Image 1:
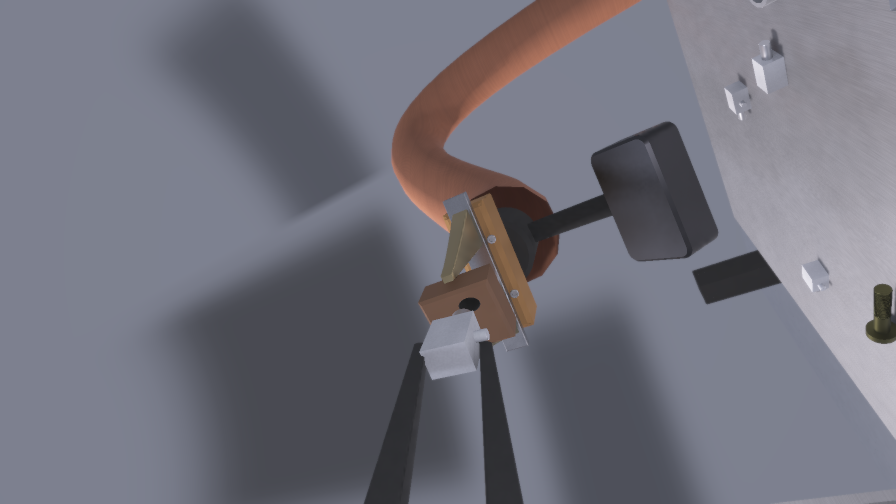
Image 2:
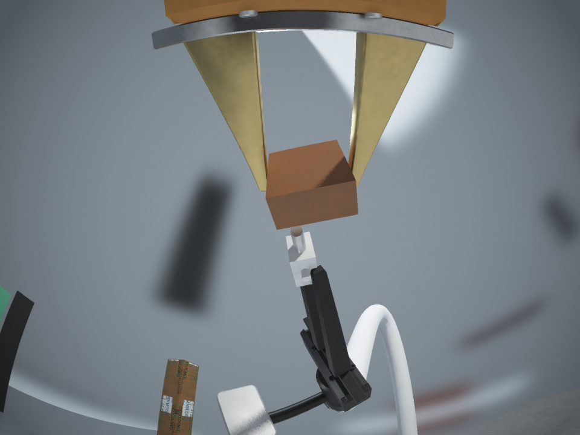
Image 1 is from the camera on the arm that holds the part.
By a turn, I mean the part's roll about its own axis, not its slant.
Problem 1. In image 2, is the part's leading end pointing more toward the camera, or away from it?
Toward

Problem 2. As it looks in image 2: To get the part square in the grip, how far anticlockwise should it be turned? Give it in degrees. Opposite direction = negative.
+18

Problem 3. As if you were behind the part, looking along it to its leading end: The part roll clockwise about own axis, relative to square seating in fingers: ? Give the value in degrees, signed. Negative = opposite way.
-18

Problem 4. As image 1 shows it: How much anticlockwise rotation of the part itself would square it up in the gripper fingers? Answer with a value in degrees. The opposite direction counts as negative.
-18

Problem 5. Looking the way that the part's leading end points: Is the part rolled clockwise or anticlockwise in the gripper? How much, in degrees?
18° anticlockwise
